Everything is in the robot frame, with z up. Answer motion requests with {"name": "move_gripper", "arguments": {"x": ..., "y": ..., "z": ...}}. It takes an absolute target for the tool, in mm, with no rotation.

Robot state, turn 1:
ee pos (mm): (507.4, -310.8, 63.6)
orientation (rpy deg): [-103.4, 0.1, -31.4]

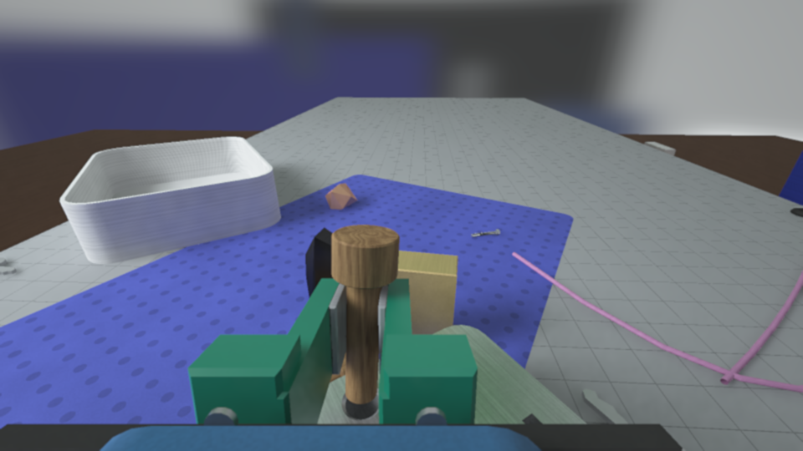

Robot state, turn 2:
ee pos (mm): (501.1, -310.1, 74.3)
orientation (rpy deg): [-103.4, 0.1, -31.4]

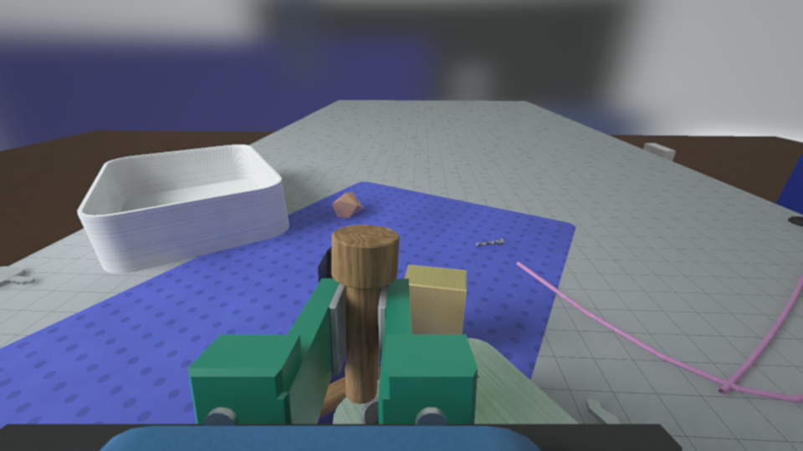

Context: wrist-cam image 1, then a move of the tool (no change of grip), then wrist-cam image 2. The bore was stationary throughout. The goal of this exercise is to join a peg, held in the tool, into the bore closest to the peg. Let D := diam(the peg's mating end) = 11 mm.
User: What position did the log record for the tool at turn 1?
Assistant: (507.4, -310.8, 63.6)

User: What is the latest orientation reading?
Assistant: [-103.4, 0.1, -31.4]
